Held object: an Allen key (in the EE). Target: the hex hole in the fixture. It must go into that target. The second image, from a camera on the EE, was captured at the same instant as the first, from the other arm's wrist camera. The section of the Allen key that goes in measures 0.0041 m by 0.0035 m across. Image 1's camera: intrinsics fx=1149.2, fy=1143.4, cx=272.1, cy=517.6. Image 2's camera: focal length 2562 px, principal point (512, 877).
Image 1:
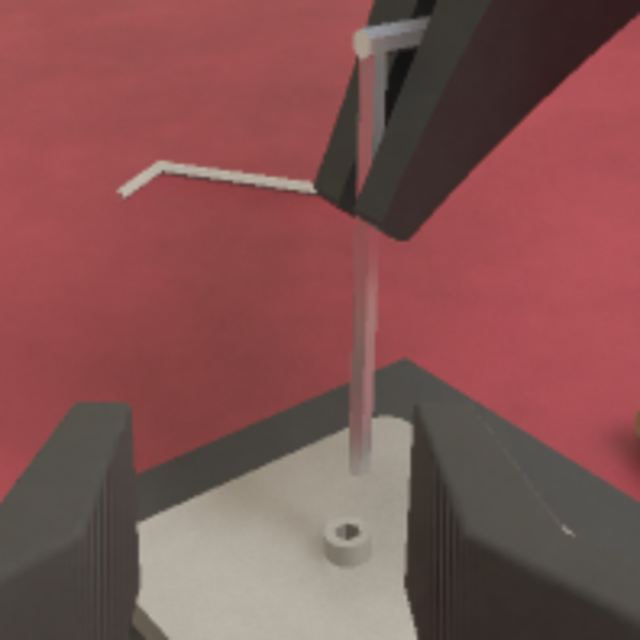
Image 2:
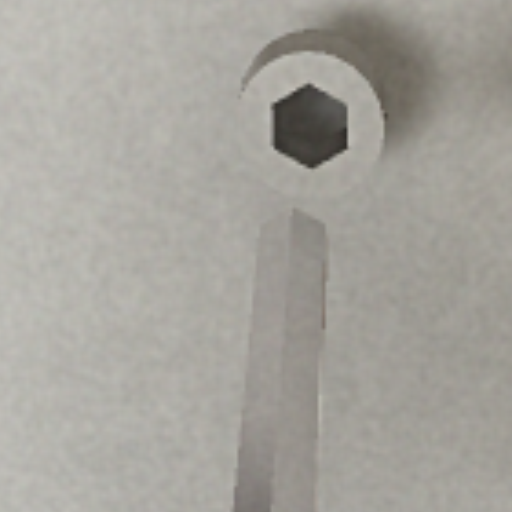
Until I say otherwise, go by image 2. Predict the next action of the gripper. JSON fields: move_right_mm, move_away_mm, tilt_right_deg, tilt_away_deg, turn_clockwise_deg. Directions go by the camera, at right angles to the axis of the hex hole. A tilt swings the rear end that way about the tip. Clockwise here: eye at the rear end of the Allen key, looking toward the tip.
{"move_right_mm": -0.1, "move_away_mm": -2.7, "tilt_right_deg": -2, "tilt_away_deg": -4, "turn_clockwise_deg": 0}
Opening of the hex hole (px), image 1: (347, 531)
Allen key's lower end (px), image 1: (359, 471)
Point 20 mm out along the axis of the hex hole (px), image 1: (344, 441)
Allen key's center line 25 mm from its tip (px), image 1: (363, 342)
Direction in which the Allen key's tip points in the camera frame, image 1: [0.02, 0.81, 0.58]
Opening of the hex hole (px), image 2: (310, 126)
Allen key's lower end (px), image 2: (293, 240)
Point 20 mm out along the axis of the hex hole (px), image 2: (293, 235)
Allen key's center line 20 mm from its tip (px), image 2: (283, 404)
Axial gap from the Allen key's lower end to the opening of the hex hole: 0.0126 m
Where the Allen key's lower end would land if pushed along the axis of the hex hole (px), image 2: (304, 172)
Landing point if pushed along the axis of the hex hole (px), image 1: (360, 527)
